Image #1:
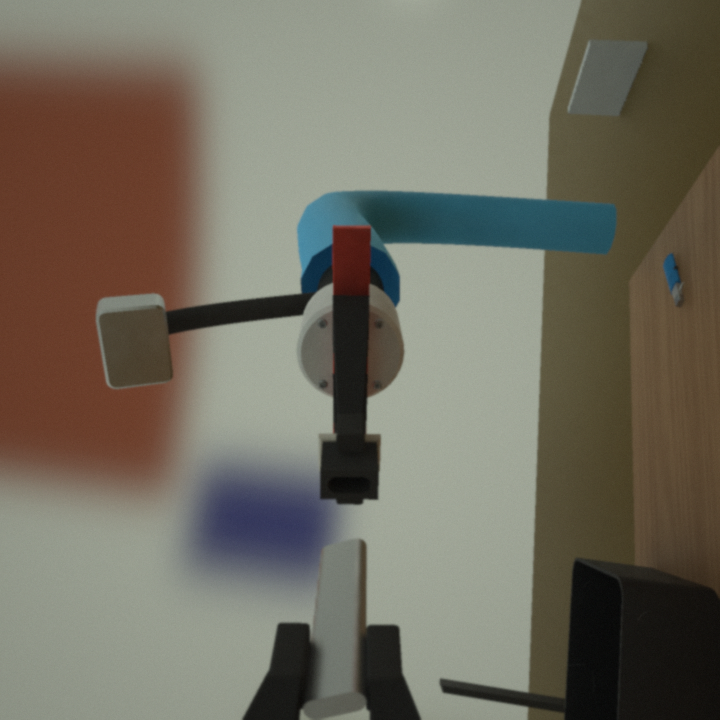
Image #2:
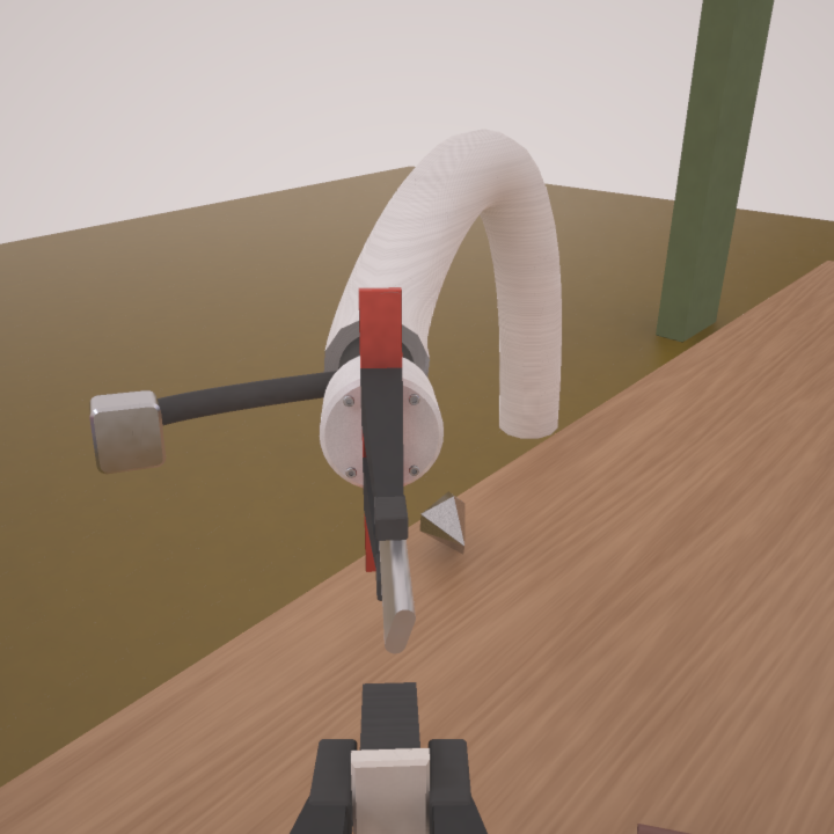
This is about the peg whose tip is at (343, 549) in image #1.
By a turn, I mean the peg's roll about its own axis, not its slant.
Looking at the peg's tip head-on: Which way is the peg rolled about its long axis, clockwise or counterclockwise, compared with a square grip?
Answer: Clockwise
